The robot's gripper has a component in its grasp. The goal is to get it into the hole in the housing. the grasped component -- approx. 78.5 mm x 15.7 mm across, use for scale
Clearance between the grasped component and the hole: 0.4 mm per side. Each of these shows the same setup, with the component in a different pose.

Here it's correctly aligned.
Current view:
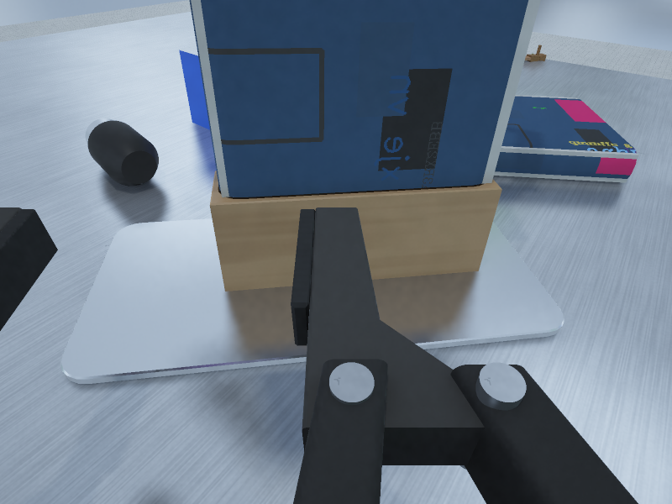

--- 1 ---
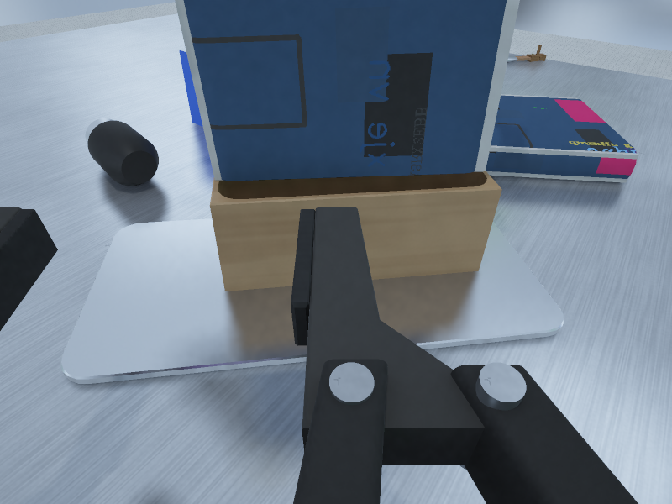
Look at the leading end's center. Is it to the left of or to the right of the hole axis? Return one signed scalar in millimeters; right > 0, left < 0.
-3

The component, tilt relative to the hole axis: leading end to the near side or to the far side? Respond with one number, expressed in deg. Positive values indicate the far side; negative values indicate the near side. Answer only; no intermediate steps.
0.6
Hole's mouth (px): (356, 178)
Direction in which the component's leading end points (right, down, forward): [0.03, 0.79, 0.62]

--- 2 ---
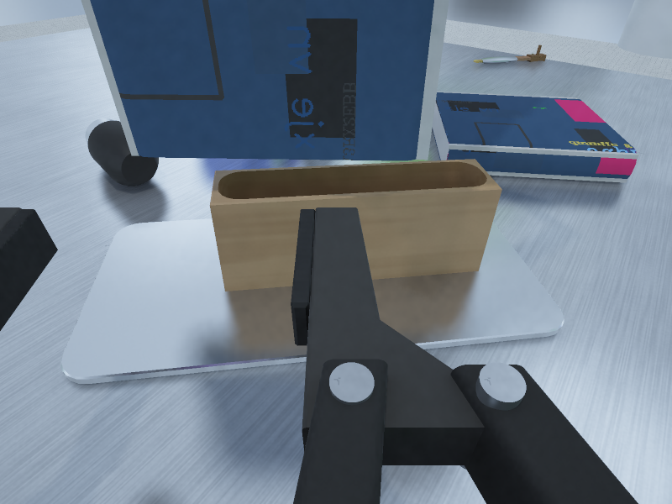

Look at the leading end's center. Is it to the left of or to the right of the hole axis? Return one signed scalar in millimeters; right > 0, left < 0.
-22

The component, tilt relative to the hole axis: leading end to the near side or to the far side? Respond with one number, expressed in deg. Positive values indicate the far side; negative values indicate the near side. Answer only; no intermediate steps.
0.9
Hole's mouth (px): (356, 178)
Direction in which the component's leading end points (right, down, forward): [0.01, 0.78, 0.62]

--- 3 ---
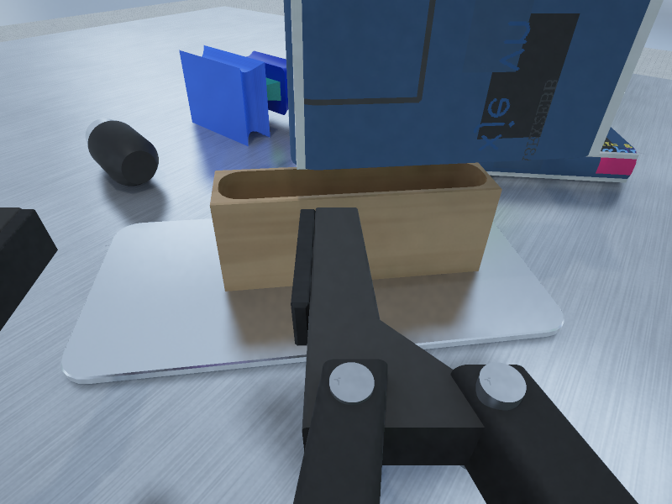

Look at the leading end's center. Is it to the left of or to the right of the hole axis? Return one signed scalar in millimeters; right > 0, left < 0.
23

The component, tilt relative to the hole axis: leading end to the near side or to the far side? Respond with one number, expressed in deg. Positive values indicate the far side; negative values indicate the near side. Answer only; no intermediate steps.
0.0
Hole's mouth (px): (356, 178)
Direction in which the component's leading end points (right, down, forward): [-0.02, 0.79, 0.61]

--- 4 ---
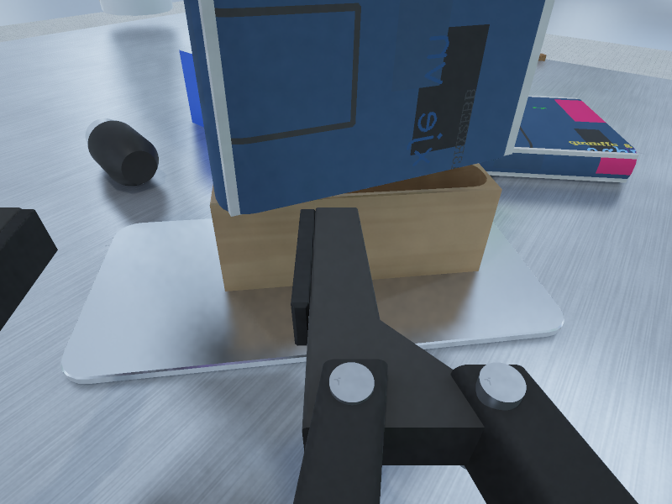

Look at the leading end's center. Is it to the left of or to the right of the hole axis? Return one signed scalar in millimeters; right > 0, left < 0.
5

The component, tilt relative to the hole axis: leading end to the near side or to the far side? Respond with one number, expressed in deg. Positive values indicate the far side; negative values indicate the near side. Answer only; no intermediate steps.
-1.2
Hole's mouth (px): (356, 178)
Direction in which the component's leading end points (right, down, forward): [-0.02, 0.80, 0.59]

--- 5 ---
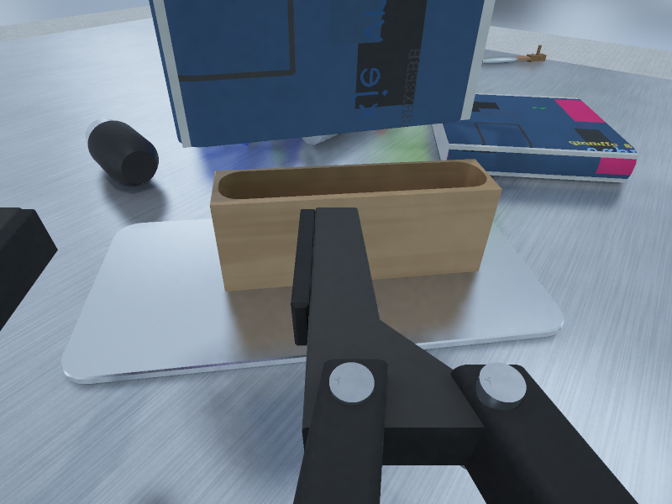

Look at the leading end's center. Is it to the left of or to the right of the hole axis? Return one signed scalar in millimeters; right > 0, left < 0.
-8

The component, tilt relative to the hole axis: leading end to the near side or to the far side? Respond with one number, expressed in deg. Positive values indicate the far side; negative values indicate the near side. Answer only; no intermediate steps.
0.0
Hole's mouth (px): (356, 178)
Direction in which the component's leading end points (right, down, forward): [-0.02, 0.79, 0.61]

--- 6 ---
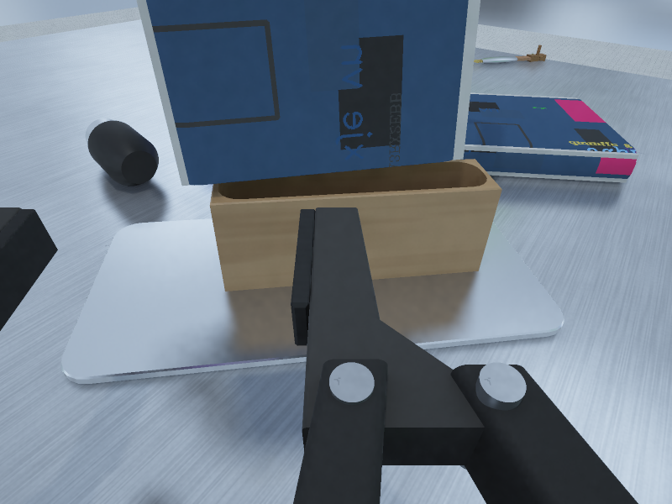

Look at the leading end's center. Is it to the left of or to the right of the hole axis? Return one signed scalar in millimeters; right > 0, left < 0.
-10

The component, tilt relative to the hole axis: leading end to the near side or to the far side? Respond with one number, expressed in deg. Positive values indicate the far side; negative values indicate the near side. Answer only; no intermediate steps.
-6.2
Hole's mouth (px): (356, 178)
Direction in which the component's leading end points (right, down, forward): [0.04, 0.85, 0.52]

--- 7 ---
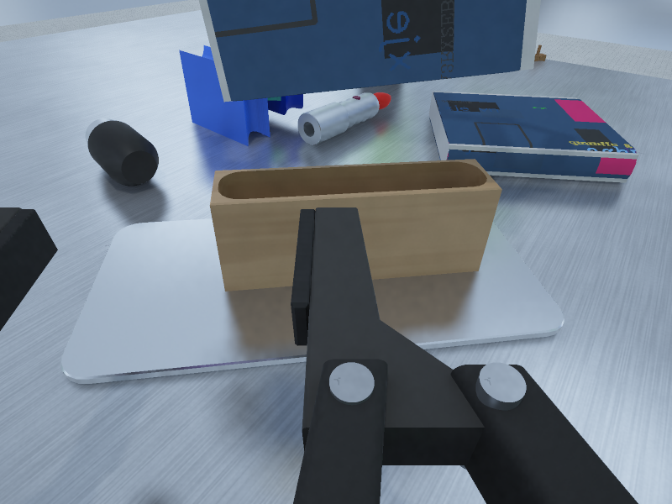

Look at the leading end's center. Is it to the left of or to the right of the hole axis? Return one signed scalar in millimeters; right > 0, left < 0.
2

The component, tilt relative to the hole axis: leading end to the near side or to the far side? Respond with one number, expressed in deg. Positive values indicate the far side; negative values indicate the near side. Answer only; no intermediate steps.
-5.3
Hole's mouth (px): (356, 178)
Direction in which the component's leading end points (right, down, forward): [0.12, 0.84, 0.52]
